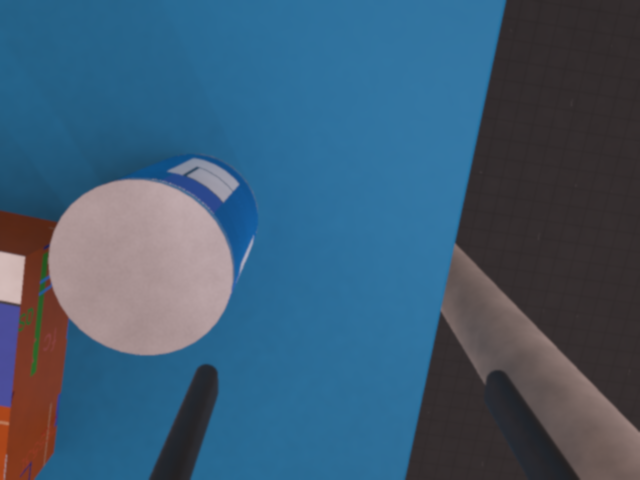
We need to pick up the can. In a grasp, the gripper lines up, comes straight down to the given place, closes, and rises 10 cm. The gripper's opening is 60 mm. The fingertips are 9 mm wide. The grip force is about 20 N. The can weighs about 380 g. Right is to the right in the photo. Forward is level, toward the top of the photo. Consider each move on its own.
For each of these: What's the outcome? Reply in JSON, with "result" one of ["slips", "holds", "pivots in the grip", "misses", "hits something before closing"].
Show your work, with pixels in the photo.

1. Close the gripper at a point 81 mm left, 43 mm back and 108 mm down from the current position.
Open fingertips: [74, 351] and [214, 353]
Their height above the table: 105 mm
Way in: clear.
The fingers overlap it by 5 mm from their tips.
They meet a corner or a slope.
That's too steep for friction to hold.
Answer: {"result": "slips"}

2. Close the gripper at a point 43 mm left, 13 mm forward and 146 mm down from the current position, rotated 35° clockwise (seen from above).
Open fingertips: [186, 169] and [291, 244]
Their height above the table: 67 mm
Way in: a finger hits the can at [149, 184].
Answer: {"result": "hits something before closing"}
